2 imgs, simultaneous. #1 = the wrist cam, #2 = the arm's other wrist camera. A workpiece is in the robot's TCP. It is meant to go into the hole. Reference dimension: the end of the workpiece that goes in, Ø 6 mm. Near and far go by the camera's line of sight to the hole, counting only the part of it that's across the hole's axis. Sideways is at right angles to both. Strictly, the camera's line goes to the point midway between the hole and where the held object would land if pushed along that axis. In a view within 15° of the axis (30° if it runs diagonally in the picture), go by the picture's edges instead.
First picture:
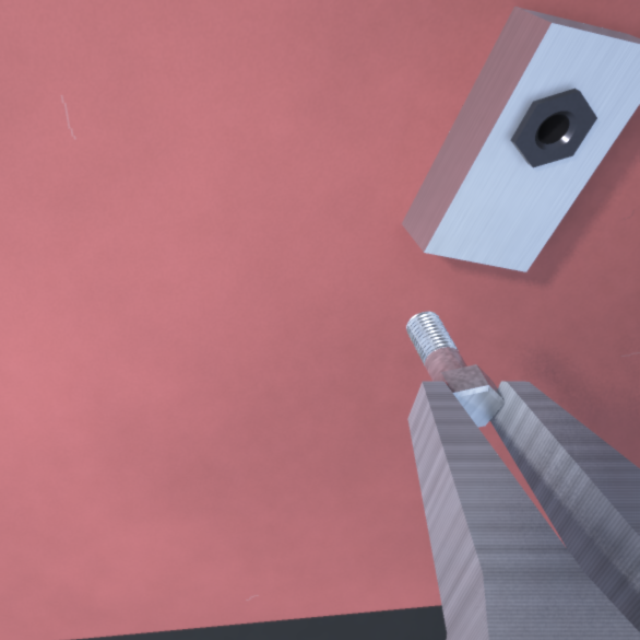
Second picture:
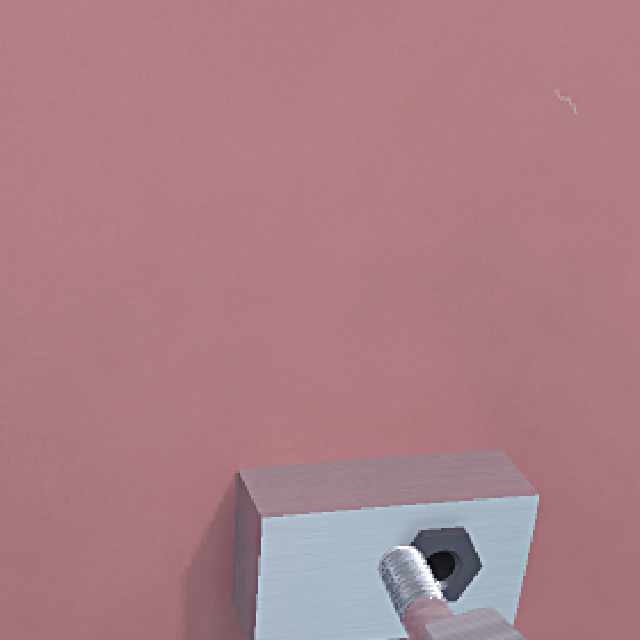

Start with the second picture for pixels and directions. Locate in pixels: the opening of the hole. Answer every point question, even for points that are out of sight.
(440, 570)
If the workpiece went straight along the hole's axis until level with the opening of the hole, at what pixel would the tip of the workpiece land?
(298, 405)
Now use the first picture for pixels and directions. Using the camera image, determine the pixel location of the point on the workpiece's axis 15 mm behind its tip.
(451, 376)
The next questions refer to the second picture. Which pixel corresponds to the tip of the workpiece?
(400, 564)
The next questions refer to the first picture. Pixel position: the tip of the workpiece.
(422, 323)
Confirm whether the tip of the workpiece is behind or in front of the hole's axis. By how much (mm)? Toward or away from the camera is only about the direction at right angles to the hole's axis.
17.4 mm in front
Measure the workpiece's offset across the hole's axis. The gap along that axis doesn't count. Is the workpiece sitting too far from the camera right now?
No
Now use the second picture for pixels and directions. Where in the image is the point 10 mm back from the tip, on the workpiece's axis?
(424, 613)
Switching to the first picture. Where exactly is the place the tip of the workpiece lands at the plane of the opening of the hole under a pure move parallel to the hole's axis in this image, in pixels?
(355, 223)
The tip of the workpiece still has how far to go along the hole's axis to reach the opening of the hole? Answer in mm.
42.5 mm
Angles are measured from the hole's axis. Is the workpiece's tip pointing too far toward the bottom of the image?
No
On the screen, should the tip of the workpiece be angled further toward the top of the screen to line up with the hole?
No
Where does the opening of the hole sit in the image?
(555, 130)
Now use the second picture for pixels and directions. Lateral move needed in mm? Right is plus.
4.5 mm
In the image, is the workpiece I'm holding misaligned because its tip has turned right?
Yes
